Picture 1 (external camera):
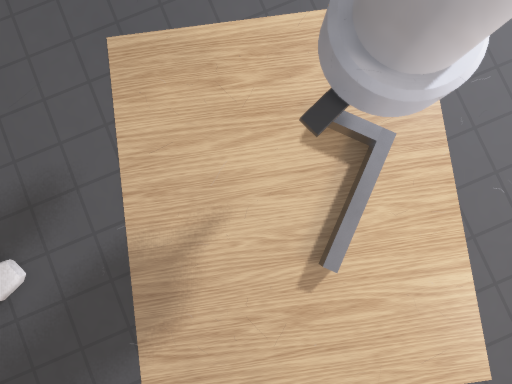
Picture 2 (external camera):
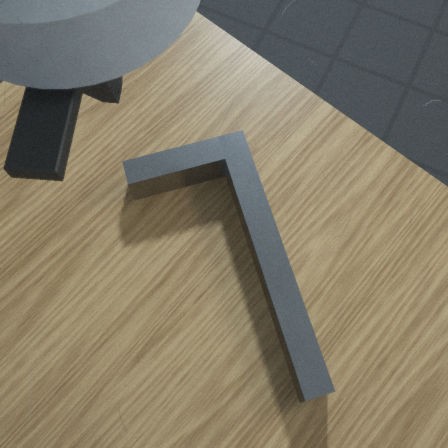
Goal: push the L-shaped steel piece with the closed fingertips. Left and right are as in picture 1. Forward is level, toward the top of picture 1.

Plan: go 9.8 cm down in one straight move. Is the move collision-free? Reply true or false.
false
